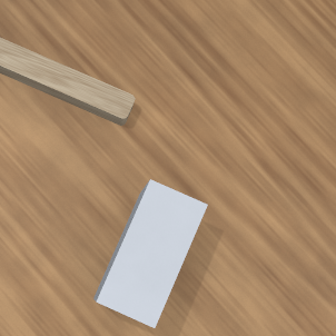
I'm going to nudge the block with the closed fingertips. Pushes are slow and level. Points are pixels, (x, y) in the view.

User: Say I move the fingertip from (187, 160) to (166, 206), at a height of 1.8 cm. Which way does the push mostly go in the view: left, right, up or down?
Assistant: down

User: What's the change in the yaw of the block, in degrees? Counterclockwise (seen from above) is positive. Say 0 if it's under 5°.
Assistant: 0
